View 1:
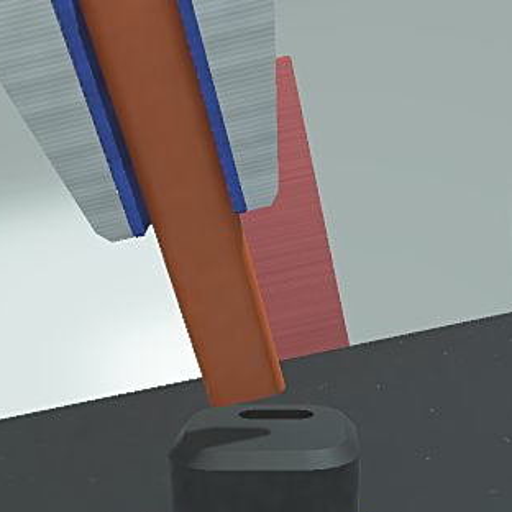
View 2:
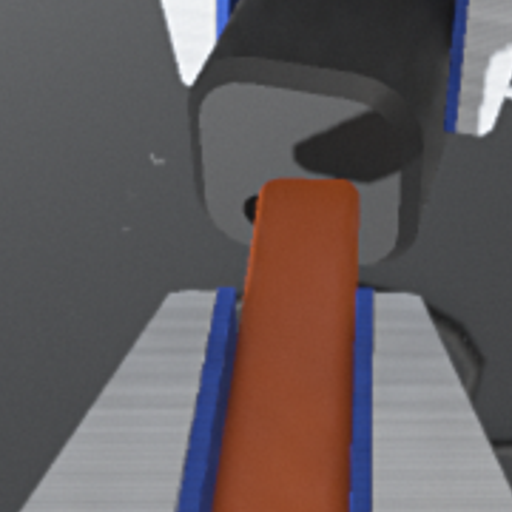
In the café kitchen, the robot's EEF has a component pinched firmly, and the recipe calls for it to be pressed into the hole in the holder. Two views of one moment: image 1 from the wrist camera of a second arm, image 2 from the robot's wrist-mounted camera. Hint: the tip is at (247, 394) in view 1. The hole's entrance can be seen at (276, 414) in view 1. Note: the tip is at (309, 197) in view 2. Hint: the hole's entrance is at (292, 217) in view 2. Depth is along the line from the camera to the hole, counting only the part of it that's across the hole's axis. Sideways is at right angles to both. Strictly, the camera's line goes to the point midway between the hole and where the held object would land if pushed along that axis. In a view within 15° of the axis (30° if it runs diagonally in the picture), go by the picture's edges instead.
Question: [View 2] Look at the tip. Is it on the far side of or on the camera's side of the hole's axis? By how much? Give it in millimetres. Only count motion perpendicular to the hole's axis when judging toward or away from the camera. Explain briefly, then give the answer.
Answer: View 2: tip at (309, 197), hole at (292, 217)
View 1: tip at (247, 394), hole at (276, 414)
Let g be the gap along the axis, d the offset away from view 2's camera, and s the offset to the right in view 2
s ≈ 0.9 mm
In view 2 it looks -2.5 mm out along the axis: 0.7 g + 0.72 d = -2.5
In view 1 it looks 2.7 mm out along the axis: 0.96 g + 0.25 d + 0.09 s = 2.7
Solving: g = 4.9 mm, d = -8.2 mm
Answer: 8.2 mm to the camera's side
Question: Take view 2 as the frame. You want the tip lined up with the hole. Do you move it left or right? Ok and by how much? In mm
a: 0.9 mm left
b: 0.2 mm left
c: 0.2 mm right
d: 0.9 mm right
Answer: a
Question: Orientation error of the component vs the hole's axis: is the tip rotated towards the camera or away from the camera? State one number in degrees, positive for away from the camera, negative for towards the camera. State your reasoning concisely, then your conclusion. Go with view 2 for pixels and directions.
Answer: Tip at (309, 197)
30 mm back along its center line: (292, 383)
If it were straight, that would be at (215, 421)
The difference has a component of 53.1 px towards the camera
At about 7.5 px/mm, that's 53.1 / 7.5 = 7.1 mm
Its rear end leans asin(7.1 / 30) = 14° that way, so its tip points away from the camera
Answer: 14
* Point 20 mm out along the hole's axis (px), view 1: (273, 270)
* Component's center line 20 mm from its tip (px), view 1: (203, 244)
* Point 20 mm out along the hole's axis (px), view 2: (235, 350)
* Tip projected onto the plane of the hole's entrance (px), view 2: (321, 168)
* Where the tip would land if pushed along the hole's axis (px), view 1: (249, 429)
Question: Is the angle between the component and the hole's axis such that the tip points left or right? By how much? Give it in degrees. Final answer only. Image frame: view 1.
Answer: 13 degrees right
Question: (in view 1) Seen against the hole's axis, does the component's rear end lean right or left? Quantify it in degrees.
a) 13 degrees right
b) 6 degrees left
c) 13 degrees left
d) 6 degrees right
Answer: c
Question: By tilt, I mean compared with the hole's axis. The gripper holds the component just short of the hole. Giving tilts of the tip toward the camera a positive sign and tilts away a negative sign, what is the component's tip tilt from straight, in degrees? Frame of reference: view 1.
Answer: -10°
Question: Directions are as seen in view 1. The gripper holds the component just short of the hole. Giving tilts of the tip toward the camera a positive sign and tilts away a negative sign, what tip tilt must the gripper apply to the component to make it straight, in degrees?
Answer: +10°
